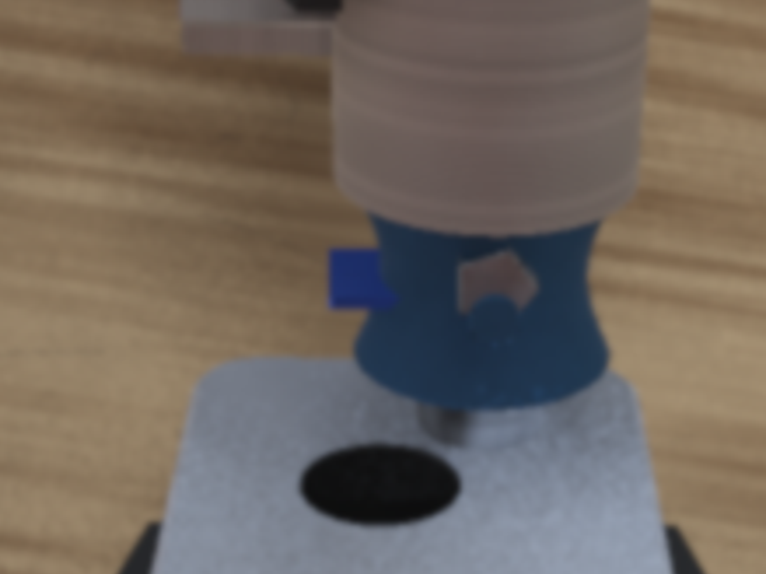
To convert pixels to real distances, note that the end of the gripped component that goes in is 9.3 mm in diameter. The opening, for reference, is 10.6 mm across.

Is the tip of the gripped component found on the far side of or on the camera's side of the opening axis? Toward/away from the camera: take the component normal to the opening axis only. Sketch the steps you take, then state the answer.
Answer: Tip at (480, 420), opening at (380, 483)
Gap along the axis ≈ 0.1 mm
Pushed straight in, it lands at (480, 421)
Its miss has a component of 63.0 px away from the camera
Scale that way ≈ 7.1 px/mm
Offset = 63.0 / 7.1 = 8.9 mm
Answer: far side
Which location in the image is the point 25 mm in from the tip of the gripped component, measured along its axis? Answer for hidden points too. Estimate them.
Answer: (488, 82)
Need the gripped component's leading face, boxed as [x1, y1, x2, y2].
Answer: [419, 391, 541, 450]
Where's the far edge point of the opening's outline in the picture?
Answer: (382, 445)
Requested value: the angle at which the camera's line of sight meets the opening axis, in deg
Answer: 59°
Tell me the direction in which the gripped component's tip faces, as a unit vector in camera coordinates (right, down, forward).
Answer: [-0.04, 0.83, 0.55]
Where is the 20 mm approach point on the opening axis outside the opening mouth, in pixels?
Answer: (378, 207)
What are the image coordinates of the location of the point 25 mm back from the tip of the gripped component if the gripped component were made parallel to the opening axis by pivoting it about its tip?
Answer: (488, 82)
